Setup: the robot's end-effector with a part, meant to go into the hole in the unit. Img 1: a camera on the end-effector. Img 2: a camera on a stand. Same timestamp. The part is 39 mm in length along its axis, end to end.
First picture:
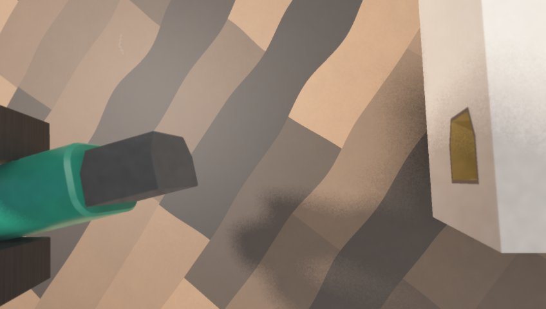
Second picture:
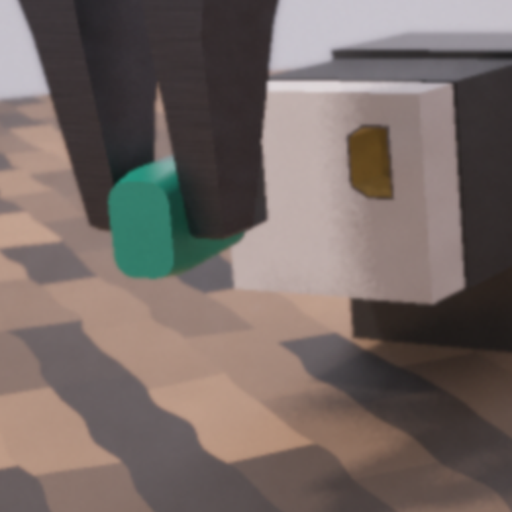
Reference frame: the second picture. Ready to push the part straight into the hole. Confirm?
No. Swing the part's rear end 3° up in the image and 11° farther from the camera, pivoting on its tip. Shift the part 3.9 mm down in the image and 1.0 mm farther from the camera. Then slide it straight in.
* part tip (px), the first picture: (175, 160)
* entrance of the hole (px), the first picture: (461, 148)
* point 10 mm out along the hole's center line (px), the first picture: (389, 152)
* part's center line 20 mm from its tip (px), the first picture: (69, 188)
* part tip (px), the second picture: (243, 182)
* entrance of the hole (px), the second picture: (369, 162)
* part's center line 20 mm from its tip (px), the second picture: (194, 205)
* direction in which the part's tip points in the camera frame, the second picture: [0.26, -0.23, 0.94]
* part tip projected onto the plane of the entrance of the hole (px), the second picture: (367, 142)
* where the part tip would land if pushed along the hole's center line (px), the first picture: (468, 144)
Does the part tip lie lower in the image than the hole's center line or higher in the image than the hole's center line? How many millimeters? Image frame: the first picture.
0.5 mm higher
